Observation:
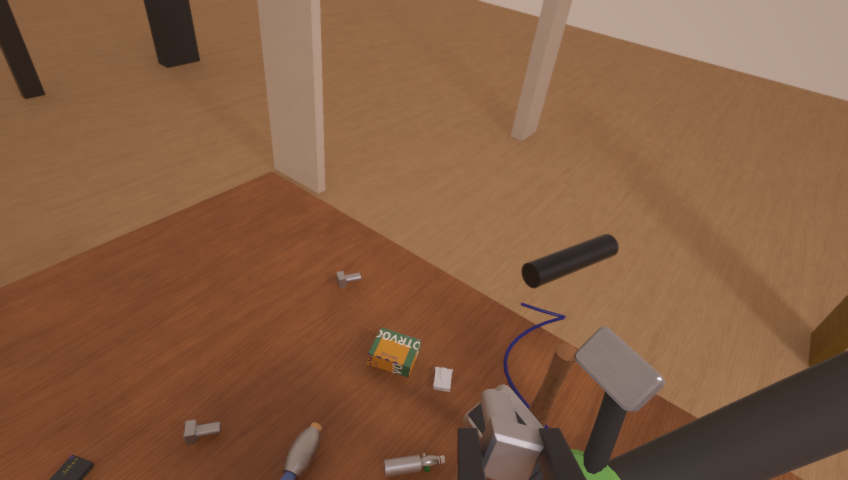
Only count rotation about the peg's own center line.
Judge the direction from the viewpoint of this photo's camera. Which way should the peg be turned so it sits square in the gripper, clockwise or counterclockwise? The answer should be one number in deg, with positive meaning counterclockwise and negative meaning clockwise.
18
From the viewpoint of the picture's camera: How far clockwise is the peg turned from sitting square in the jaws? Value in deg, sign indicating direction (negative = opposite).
18
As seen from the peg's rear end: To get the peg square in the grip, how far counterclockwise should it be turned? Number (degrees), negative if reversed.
18
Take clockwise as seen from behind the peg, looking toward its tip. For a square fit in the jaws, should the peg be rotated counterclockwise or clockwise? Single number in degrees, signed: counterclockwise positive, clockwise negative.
18
